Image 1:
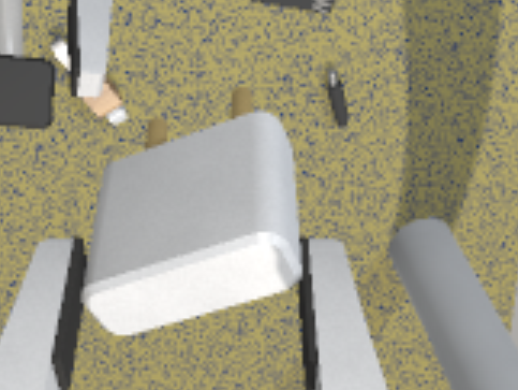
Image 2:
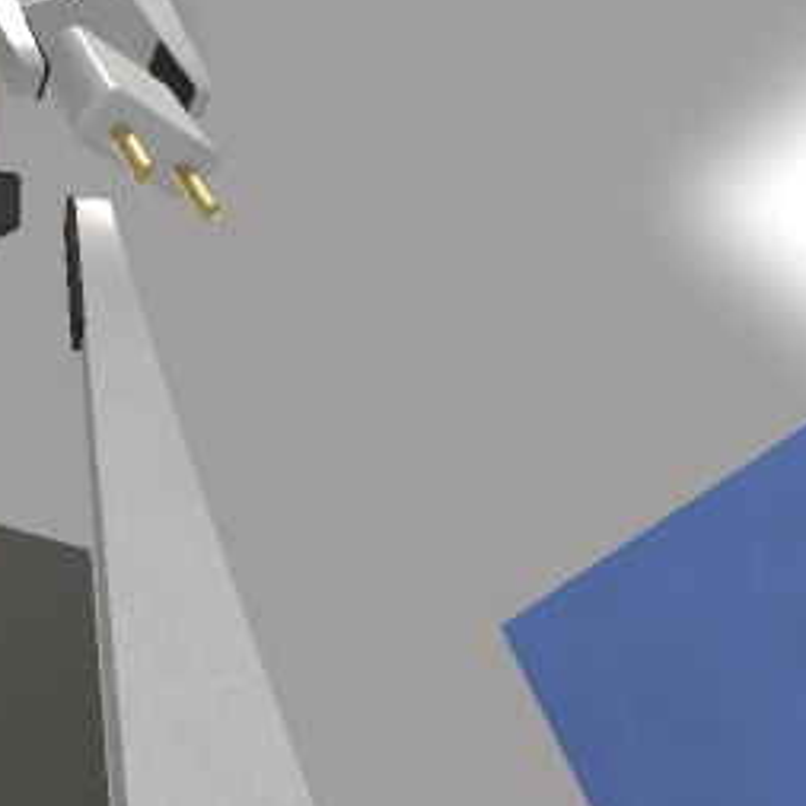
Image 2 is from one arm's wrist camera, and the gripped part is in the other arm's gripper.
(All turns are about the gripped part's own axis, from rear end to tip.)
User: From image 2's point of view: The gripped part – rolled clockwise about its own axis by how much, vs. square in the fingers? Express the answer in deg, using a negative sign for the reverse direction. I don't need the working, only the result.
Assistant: +23.1
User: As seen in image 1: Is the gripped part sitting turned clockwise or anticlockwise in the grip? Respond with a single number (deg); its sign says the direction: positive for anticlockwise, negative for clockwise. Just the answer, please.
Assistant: +23.1
